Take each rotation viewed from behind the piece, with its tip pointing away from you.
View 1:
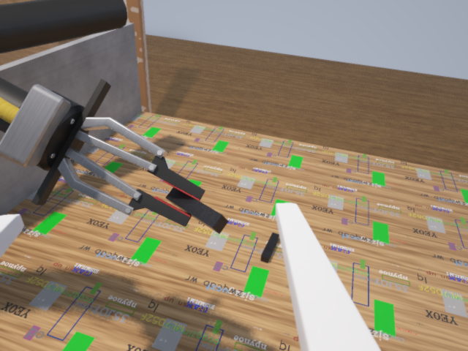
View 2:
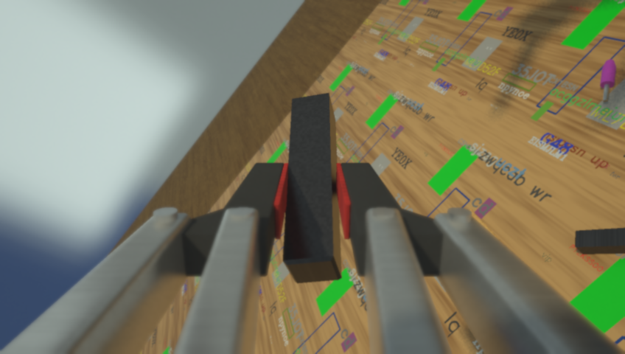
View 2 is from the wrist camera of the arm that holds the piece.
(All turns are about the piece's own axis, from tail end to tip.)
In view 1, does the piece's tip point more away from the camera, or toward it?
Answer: Toward

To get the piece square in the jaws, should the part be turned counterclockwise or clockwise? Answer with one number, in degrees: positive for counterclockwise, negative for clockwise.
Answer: -12.2

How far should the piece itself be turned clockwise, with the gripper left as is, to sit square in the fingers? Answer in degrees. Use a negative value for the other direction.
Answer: 12.2
